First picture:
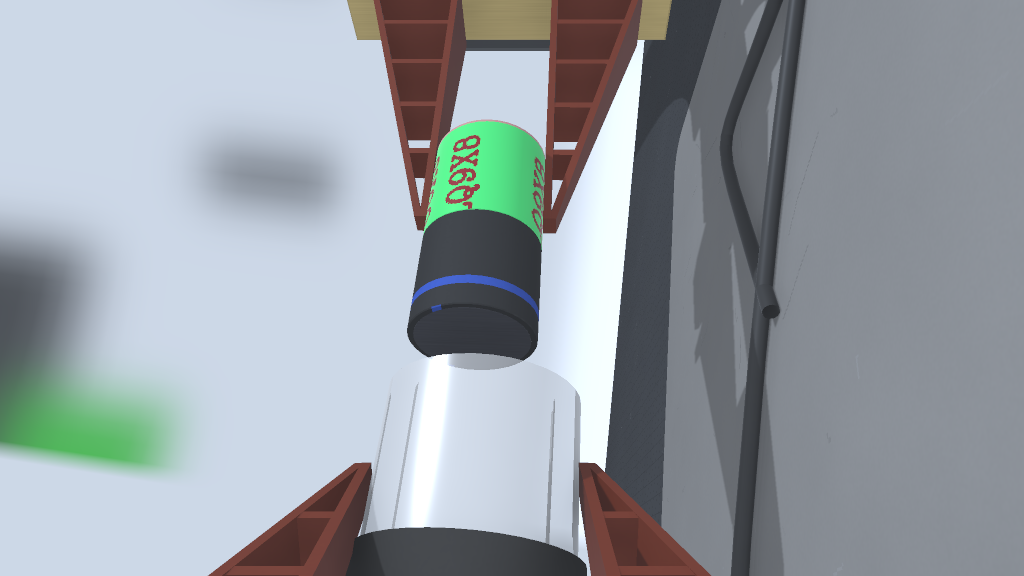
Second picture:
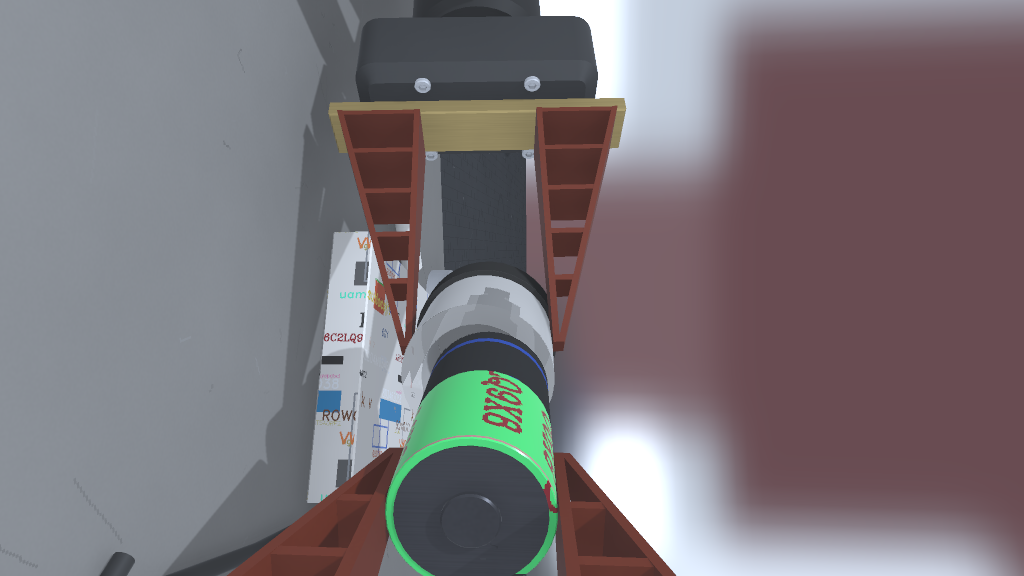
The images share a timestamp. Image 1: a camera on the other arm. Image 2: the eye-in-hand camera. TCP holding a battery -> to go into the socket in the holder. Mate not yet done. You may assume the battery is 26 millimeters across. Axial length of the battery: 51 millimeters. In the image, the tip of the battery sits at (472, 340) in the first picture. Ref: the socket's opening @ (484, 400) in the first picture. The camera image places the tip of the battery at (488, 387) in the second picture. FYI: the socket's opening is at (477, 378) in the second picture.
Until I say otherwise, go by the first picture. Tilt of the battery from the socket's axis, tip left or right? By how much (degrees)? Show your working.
Tip at (472, 340)
50 mm back along its center line: (491, 160)
If it were straight, that would be at (494, 159)
The difference has a component of 3.0 px left
At about 4.18 px/mm, that's 3.0 / 4.18 = 0.7 mm
Its rear end leans asin(0.7 / 50) = 1° that way, so its tip points right
Final answer: 1 degree right
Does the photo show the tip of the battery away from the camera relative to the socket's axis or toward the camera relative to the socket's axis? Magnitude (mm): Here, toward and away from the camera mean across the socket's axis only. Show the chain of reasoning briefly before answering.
The first picture: tip at (472, 340), socket at (484, 400)
The second picture: tip at (488, 387), socket at (477, 378)
Let g be the gap along the axis, d the offset away from the first picture's camera, and s the offset to the right in the first picture
s ≈ -3.8 mm
In the first picture it looks 11.4 mm out along the axis: 0.91 g - 0.42 d - 0.01 s = 11.4
In the second picture it looks 1.4 mm out along the axis: 0.38 g + 0.88 d + 0.3 s = 1.4
Solving: g = 11.5 mm, d = -2.1 mm
Final answer: 2.1 mm toward
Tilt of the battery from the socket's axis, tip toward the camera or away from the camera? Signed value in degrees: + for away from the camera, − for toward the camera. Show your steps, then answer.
Tip at (472, 340)
50 mm back along its center line: (491, 160)
If it were straight, that would be at (494, 159)
The difference has a component of 0.9 px away from the camera
At about 2.99 px/mm, that's 0.9 / 2.99 = 0.3 mm
Its rear end leans asin(0.3 / 50) = 0° that way
Final answer: 0
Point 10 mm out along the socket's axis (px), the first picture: (489, 354)
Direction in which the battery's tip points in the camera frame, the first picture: [-0.06, 0.82, -0.57]
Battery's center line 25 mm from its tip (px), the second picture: (481, 439)
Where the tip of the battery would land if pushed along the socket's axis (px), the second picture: (492, 368)
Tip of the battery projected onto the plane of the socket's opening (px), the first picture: (465, 393)
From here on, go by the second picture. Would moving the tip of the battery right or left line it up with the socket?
Left
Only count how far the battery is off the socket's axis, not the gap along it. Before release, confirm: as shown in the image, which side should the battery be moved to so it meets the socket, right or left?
Left
